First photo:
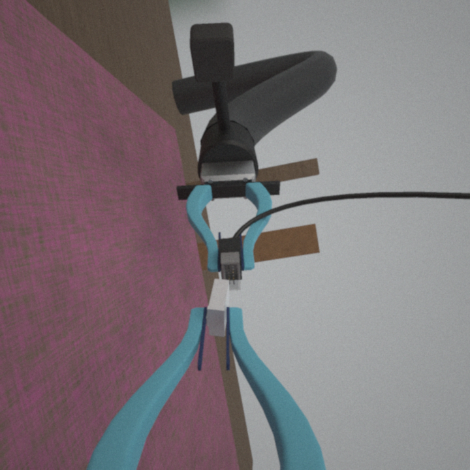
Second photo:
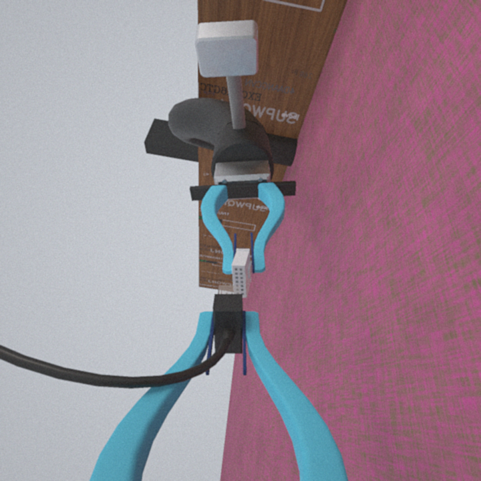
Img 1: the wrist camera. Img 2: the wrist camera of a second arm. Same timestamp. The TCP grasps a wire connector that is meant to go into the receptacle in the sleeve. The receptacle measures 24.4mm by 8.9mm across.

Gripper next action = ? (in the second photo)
Swing the wire connector's tail end 8° left, pivoting on its leading end. Roll it 3° counterclockwise, as seen from its tail end. Shift the wire connector 5 mm left and 5 mm farther from the camera. Then guide it straight in.
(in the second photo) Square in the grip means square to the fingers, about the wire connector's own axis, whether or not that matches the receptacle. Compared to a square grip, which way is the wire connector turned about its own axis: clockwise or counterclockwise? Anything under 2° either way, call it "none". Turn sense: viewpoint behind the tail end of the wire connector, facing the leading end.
none
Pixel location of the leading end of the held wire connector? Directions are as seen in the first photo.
[222, 292]
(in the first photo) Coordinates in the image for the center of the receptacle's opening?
[231, 277]
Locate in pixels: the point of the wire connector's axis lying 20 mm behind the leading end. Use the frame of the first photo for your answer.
[216, 320]
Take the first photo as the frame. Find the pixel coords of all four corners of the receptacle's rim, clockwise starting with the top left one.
[223, 264], [237, 264], [238, 288], [225, 289]
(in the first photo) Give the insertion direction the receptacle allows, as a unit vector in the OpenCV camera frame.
[-0.03, -0.63, 0.77]
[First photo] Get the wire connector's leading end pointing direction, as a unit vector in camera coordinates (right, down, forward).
[0.11, -0.63, 0.76]
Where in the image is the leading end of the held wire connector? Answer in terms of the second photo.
[239, 281]
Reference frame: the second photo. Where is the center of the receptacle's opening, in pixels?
[229, 304]
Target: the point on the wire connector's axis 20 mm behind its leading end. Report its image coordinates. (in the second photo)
[243, 266]
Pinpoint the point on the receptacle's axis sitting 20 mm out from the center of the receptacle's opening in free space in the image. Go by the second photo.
[230, 285]
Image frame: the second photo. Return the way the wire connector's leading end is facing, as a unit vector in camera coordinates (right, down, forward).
[-0.15, 0.41, -0.90]
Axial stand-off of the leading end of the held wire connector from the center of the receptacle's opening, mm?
16 mm
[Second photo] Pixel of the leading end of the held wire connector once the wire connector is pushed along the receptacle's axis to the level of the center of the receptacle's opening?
[239, 297]
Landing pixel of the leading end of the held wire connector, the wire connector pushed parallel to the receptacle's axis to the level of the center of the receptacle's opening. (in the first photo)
[222, 272]
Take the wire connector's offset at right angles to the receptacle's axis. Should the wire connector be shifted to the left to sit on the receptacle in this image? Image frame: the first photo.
No
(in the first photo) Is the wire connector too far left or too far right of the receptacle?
left
